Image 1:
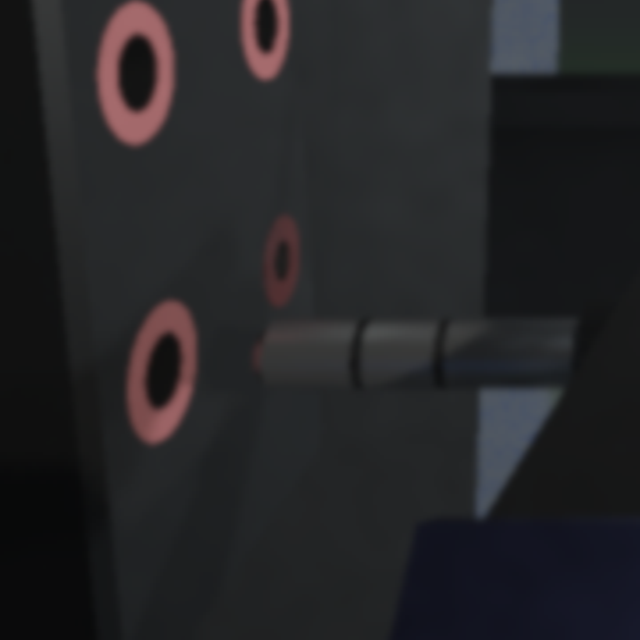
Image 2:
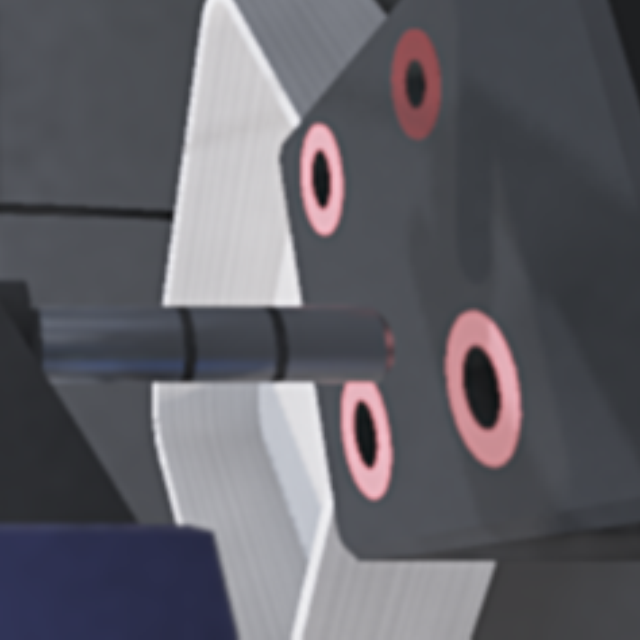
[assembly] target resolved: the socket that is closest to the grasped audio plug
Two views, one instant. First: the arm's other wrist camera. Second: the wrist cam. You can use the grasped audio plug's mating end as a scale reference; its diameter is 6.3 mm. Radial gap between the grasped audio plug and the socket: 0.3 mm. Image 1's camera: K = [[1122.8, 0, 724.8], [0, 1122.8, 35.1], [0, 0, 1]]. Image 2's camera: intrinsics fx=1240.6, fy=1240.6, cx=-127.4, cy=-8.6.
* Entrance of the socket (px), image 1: (163,370)
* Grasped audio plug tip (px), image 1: (263,354)
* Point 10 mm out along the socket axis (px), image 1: (275,370)
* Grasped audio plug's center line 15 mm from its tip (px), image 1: (425,354)
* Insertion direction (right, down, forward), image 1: [-1.00, 0.00, 0.00]
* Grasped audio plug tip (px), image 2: (382,343)
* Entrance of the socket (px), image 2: (481,387)
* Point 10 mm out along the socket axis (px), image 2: (361,387)
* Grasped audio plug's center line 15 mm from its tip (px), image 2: (204,343)
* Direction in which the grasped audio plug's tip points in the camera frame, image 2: [1.00, 0.00, 0.00]
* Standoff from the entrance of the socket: 8 mm
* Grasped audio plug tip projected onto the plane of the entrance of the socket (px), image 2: (472,343)
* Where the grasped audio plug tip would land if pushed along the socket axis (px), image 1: (182,354)
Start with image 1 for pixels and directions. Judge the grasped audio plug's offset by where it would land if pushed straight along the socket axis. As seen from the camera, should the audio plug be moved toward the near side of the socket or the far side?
near
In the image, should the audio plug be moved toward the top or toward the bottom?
Bottom
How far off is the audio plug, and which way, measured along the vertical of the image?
1 mm toward the top
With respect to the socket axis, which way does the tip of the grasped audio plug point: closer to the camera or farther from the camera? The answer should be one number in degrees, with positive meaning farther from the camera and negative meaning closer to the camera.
0.0
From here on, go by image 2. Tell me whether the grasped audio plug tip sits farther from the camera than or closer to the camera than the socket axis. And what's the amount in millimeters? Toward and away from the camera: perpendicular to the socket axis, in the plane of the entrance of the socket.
1 mm farther
